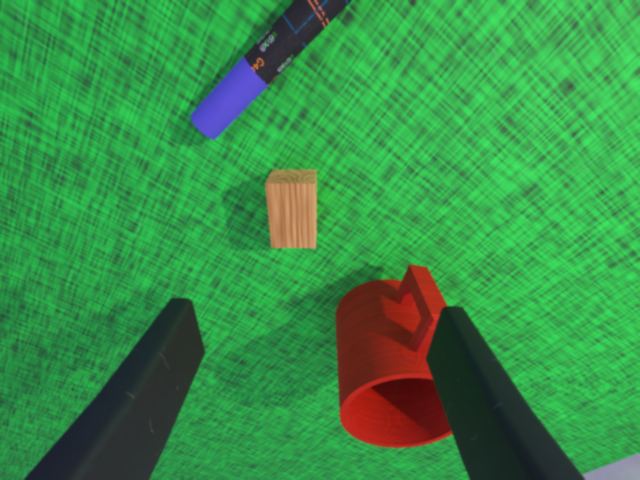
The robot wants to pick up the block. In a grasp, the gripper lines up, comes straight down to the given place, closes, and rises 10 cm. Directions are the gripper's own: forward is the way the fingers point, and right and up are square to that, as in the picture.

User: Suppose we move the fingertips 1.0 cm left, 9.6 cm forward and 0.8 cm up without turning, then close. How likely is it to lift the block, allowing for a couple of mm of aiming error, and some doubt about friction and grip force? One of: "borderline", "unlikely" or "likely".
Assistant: likely

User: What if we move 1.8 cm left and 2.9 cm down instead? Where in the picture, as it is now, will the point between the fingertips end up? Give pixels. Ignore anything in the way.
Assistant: (261, 389)

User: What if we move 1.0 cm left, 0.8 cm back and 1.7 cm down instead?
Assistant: (281, 391)

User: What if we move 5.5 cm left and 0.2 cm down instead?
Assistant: (134, 330)

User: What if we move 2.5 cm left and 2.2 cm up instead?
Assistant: (224, 268)
